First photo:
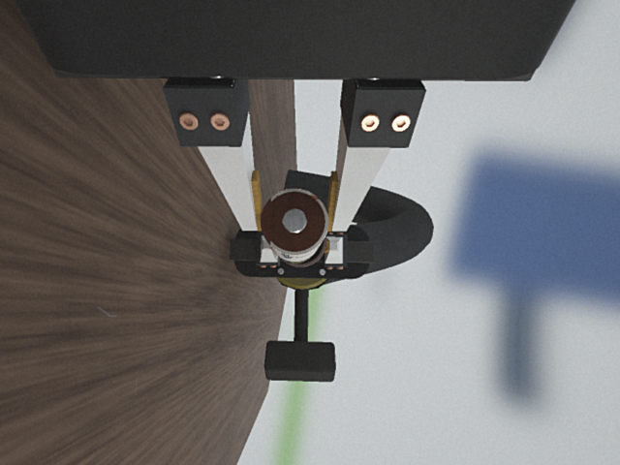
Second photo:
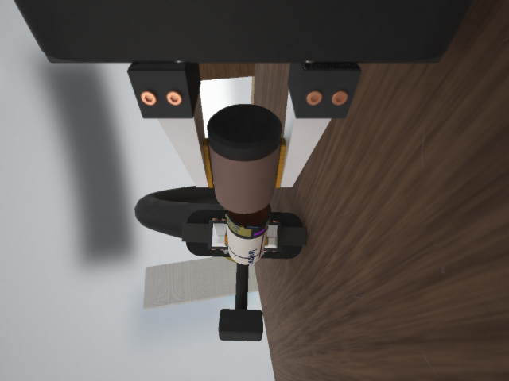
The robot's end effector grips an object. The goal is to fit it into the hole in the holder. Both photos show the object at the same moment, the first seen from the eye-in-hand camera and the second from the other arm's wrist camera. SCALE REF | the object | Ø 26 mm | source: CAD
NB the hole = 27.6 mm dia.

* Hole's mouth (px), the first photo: [300, 240]
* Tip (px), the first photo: [295, 238]
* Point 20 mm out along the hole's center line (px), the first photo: [299, 237]
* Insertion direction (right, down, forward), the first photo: [0.03, 0.12, 0.99]
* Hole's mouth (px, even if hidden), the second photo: [244, 190]
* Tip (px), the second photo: [248, 208]
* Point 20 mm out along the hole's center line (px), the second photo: [244, 212]
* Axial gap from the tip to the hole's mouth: 15 mm
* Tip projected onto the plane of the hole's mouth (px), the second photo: [249, 191]
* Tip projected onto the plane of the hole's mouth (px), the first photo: [295, 241]
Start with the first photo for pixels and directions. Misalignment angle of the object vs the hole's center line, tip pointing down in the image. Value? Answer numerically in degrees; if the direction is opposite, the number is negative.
3
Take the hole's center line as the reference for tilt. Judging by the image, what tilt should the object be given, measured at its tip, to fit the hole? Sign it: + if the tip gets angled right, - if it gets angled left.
2°
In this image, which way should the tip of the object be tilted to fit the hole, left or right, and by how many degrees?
Right, 2 degrees
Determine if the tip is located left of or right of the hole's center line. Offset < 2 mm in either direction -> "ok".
Left
